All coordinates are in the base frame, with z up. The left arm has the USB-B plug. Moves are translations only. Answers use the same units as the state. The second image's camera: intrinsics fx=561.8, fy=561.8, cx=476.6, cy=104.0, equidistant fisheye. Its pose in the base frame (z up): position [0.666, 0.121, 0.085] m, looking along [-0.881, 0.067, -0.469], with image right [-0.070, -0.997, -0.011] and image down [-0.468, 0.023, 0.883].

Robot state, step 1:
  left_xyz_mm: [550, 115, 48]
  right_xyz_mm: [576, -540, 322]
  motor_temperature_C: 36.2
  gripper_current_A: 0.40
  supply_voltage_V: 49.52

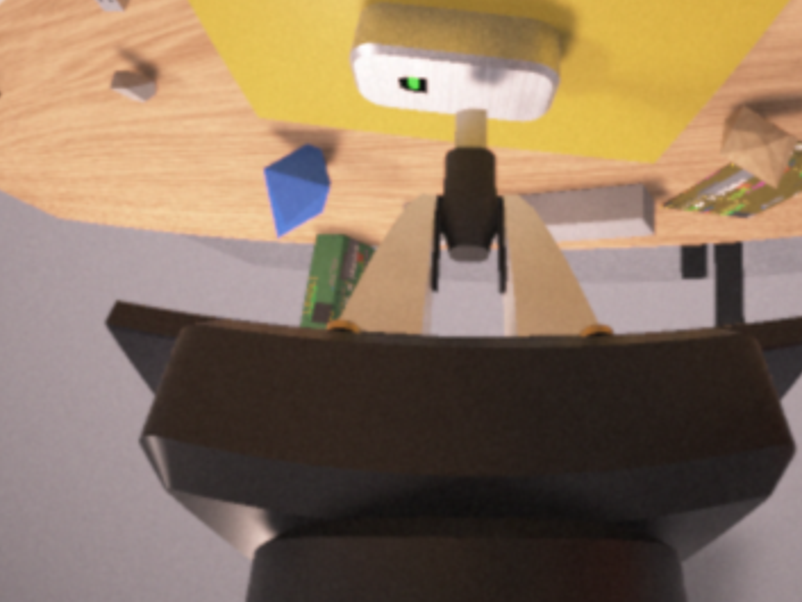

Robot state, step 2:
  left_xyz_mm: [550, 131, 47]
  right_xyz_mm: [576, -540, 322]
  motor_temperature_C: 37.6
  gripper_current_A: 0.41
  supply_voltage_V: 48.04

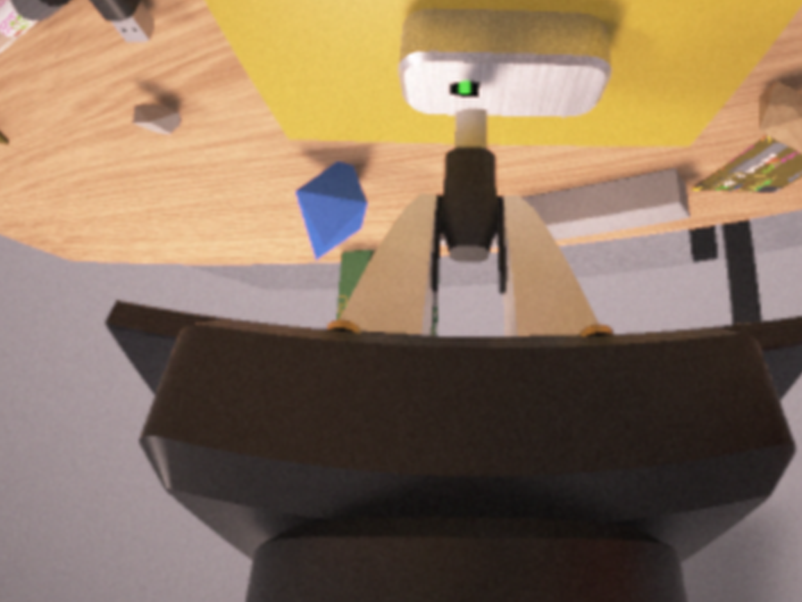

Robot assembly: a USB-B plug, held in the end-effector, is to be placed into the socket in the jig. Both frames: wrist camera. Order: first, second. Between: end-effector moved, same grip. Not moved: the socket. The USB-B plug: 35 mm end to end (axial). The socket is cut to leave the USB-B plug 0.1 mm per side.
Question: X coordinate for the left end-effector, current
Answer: 550 mm
